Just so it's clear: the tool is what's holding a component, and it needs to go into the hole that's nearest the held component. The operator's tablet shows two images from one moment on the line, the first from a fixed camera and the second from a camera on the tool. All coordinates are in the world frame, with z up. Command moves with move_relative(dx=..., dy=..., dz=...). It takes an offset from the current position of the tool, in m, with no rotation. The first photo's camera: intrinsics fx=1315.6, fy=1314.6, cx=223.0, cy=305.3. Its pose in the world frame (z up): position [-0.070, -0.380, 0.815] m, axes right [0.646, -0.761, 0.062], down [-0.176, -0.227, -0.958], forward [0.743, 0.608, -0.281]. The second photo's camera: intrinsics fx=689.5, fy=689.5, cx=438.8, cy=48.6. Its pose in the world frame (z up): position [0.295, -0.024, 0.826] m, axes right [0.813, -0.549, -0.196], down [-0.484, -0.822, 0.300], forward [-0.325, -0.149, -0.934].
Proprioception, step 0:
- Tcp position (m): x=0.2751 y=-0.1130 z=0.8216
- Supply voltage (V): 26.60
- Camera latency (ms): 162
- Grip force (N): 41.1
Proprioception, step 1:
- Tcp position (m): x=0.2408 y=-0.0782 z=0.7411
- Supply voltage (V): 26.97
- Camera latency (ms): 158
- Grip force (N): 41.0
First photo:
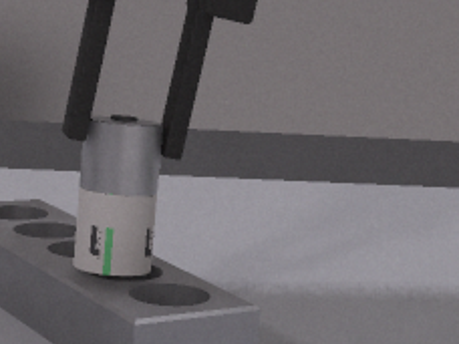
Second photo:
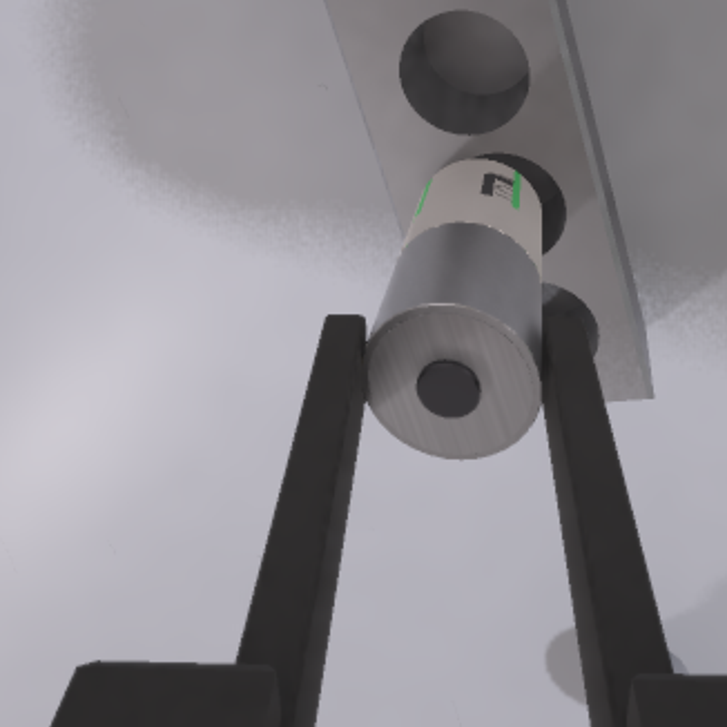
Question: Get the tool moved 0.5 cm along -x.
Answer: move_relative(dx=-0.0050, dy=0.0000, dz=0.0000)
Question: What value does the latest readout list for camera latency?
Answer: 158 ms
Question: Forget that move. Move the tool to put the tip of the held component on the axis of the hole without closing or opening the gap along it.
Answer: move_relative(dx=0.0045, dy=-0.0016, dz=0.0000)
